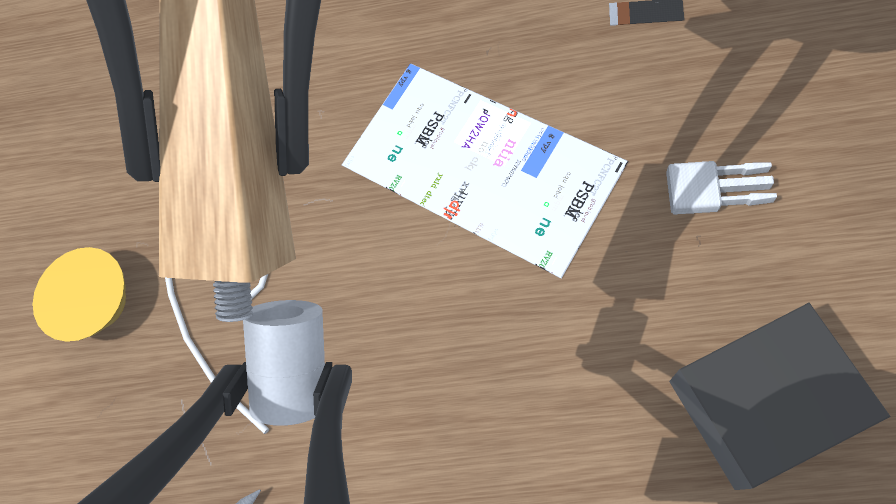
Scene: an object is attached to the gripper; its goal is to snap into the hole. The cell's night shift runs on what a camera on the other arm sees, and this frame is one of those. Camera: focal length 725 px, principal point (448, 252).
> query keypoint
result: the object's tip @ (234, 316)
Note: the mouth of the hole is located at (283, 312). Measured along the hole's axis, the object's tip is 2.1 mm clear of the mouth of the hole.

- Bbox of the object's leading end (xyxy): [216, 311, 252, 322]
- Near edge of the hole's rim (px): (284, 318)
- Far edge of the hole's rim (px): (282, 305)
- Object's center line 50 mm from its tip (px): (215, 79)
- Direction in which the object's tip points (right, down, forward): [0.01, 0.97, 0.23]
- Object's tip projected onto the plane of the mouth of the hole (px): (235, 325)
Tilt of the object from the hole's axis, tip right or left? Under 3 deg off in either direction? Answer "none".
none
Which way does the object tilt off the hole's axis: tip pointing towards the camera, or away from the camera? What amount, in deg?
Towards, 1 deg
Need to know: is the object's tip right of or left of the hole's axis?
Left
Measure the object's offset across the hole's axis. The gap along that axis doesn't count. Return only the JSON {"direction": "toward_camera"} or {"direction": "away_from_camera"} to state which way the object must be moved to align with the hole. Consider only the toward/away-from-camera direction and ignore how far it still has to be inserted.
{"direction": "away_from_camera"}
